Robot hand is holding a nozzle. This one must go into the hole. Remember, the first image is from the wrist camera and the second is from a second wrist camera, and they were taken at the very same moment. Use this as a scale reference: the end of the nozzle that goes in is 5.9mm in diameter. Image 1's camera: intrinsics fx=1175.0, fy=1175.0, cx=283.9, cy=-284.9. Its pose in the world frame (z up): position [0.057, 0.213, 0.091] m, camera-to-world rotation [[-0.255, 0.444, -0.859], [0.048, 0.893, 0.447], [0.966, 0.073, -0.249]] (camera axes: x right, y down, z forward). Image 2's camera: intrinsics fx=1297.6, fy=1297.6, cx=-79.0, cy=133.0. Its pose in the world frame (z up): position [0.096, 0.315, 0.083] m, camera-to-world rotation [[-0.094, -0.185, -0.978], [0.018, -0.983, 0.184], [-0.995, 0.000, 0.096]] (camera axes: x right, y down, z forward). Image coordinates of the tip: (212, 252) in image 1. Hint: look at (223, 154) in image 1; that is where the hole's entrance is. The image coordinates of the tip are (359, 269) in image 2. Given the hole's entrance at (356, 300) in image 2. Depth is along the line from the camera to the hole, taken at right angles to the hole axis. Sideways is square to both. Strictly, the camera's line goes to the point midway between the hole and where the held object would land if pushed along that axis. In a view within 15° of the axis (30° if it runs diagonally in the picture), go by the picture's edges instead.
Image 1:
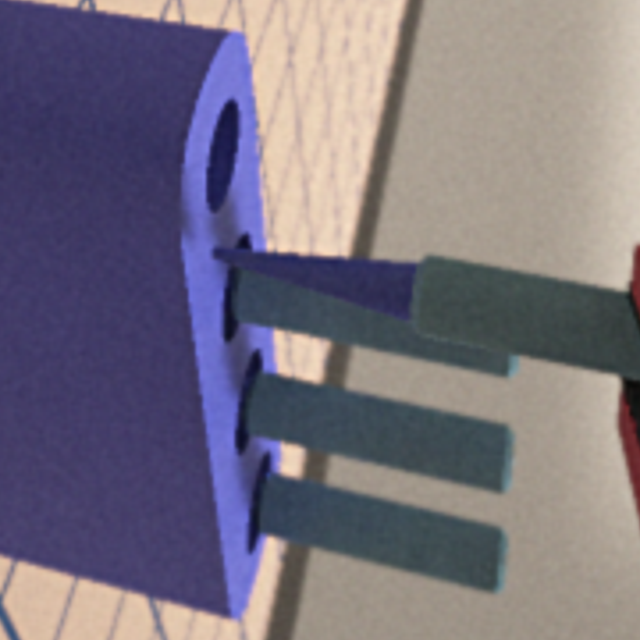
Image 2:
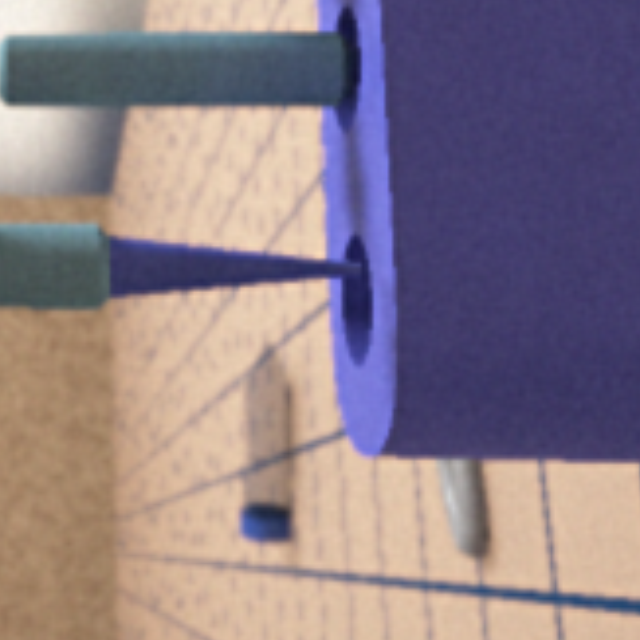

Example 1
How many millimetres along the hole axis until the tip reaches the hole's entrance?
2 mm
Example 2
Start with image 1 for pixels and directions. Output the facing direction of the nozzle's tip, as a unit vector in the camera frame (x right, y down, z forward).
[-0.97, -0.07, 0.25]
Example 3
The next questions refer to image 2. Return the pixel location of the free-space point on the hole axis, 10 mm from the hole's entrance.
(254, 299)
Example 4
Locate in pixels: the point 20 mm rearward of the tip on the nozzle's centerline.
(140, 267)
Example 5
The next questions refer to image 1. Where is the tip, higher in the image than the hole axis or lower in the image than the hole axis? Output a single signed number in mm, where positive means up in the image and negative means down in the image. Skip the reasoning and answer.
-11
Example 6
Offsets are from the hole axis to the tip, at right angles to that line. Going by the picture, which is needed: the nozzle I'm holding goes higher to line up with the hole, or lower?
higher
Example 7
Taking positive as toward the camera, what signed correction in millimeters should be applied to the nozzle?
-6 mm
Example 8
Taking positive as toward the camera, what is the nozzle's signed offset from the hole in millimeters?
+6 mm
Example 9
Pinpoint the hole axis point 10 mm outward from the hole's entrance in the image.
(303, 168)
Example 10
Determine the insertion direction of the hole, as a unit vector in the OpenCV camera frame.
[-0.97, -0.07, 0.25]
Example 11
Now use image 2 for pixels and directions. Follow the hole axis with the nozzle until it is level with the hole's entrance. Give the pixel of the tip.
(385, 269)
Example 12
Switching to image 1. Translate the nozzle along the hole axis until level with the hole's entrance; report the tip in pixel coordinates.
(193, 248)
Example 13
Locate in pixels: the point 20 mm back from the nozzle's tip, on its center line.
(388, 287)
